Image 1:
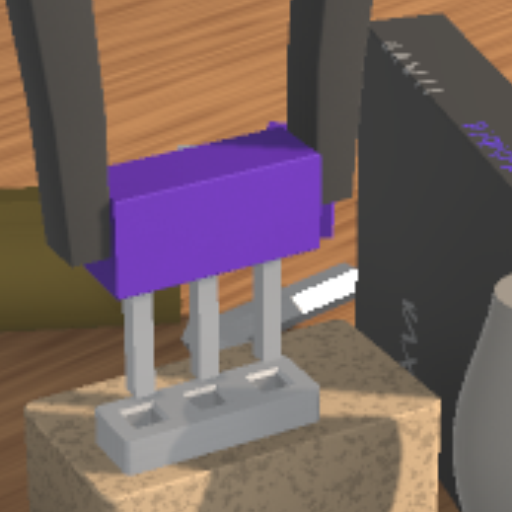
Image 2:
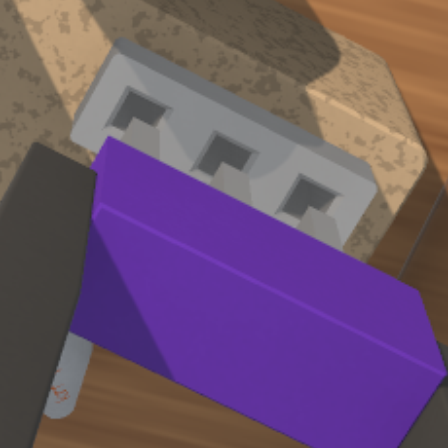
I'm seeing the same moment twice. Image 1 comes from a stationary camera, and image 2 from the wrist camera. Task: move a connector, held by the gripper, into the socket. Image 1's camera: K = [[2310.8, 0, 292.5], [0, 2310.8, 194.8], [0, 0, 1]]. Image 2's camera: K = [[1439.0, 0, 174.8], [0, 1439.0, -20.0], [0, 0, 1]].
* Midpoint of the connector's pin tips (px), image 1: (205, 373)
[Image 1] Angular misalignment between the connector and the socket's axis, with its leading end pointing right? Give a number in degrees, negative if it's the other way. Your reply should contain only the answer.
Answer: 0
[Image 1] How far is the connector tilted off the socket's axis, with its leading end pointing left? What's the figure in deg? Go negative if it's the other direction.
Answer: 0
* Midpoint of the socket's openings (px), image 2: (224, 162)
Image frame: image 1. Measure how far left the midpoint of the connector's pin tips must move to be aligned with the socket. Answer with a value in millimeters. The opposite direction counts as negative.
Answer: -0.5
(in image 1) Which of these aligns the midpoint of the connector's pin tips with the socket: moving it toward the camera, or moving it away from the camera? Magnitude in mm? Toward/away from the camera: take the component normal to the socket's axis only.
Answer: 0.0 mm
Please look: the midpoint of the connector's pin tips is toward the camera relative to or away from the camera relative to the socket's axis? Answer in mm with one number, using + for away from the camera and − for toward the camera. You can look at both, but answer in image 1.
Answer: 0.0
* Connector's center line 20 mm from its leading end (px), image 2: (234, 255)
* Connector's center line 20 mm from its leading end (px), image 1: (202, 268)
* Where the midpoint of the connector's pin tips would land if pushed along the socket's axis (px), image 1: (205, 397)
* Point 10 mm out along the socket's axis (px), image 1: (207, 345)
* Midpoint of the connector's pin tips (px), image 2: (228, 180)
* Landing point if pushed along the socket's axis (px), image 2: (226, 165)
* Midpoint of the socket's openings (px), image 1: (208, 397)
